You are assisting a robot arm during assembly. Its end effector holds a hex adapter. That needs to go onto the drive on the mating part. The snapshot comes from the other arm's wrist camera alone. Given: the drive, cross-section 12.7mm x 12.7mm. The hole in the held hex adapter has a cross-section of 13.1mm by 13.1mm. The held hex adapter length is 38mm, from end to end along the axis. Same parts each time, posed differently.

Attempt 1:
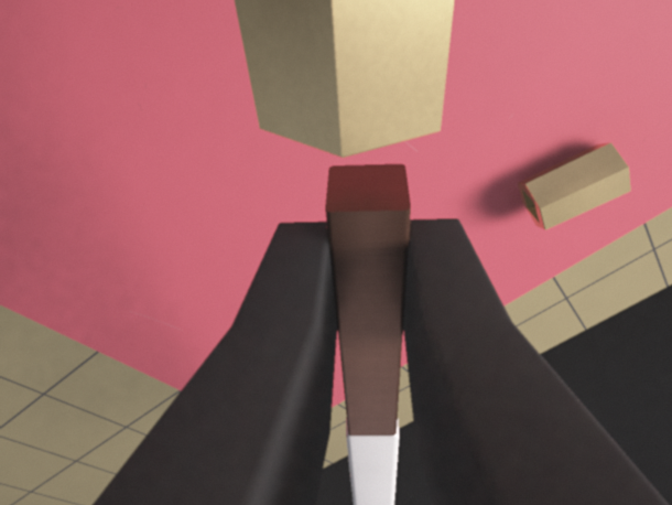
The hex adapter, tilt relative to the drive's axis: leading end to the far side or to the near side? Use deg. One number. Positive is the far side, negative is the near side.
0
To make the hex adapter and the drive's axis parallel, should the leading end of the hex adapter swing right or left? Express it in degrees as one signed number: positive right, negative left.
0
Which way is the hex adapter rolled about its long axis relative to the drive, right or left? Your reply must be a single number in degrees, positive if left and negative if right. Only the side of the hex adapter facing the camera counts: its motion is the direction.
-25
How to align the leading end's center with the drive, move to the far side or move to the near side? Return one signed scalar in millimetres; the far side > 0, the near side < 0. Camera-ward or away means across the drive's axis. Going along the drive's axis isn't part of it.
0

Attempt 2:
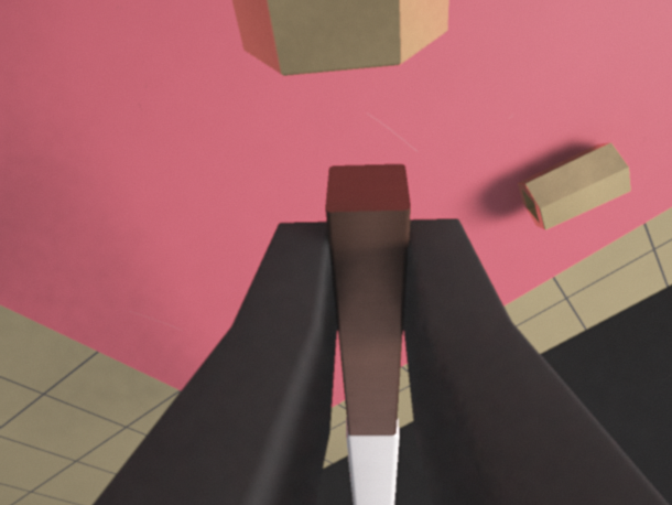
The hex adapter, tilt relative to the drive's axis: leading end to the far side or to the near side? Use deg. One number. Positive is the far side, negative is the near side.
-3
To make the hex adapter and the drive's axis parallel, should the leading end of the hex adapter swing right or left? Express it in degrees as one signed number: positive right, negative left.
-3
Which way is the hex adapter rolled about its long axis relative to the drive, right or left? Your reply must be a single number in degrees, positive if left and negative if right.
0
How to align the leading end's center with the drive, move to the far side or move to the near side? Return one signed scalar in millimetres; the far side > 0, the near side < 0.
-3

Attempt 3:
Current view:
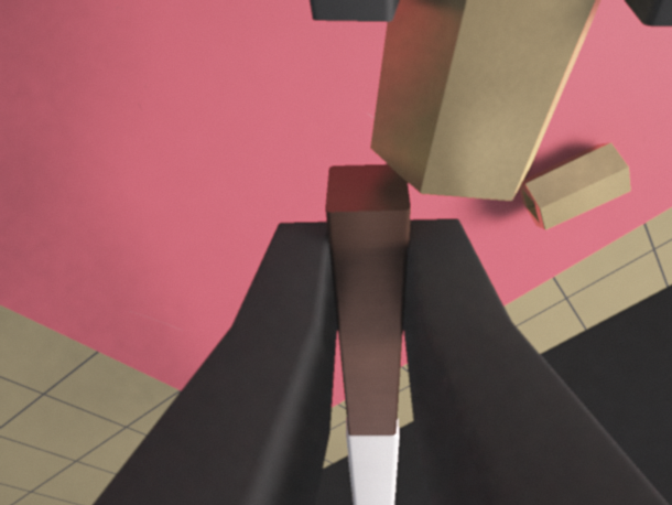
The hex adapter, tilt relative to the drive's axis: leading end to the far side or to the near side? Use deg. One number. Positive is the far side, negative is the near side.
-1
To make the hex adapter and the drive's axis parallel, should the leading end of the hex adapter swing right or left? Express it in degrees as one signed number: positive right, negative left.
8
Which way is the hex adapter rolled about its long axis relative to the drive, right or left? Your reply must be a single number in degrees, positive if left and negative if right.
-1
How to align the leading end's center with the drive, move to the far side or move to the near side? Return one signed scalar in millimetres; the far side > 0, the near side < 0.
-6

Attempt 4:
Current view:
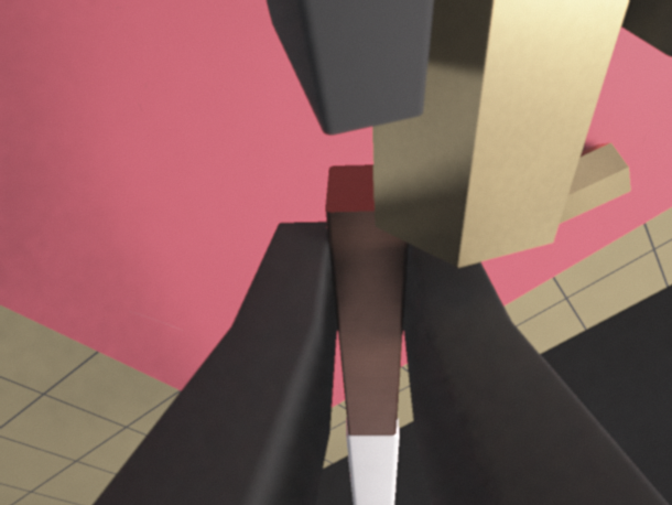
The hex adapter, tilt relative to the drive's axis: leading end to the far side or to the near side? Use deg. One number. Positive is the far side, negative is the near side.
-2
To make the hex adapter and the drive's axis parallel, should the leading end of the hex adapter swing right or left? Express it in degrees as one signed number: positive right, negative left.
-1
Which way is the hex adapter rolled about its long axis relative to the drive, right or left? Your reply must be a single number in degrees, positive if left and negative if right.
-18
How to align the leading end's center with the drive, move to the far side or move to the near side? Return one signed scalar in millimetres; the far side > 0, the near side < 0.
5

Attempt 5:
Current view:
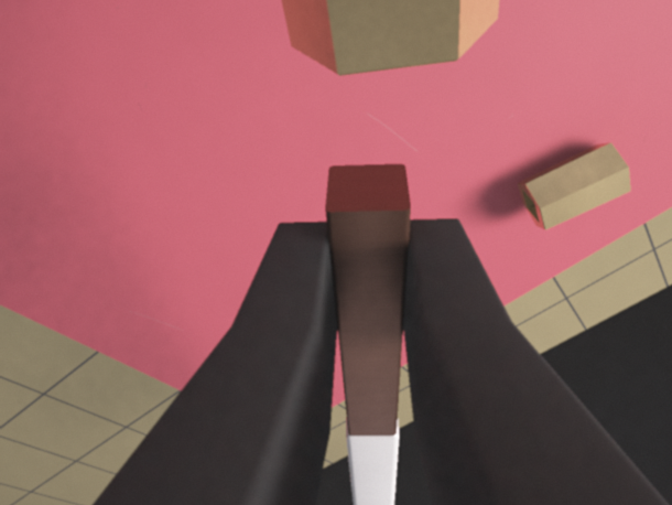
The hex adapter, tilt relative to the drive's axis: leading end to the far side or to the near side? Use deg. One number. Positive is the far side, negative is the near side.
0
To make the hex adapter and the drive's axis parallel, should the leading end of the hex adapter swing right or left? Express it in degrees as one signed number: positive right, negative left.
-5
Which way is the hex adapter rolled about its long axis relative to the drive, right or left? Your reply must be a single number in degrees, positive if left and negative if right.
0
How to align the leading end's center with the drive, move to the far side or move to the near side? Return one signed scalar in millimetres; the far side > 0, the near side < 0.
-3
